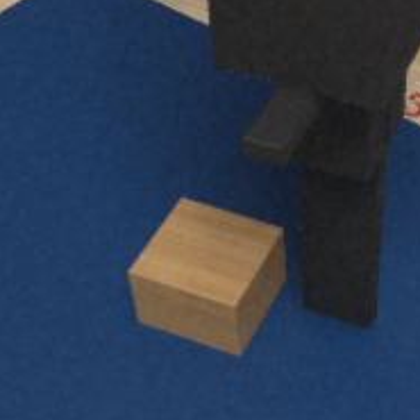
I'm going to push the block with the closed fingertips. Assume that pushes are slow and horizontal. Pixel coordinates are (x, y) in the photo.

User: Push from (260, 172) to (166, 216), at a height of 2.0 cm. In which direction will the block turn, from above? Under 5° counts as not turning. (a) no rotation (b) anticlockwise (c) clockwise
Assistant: b

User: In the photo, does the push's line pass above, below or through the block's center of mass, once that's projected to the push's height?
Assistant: Above it

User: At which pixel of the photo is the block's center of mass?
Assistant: (210, 275)

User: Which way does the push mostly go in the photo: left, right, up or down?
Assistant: left
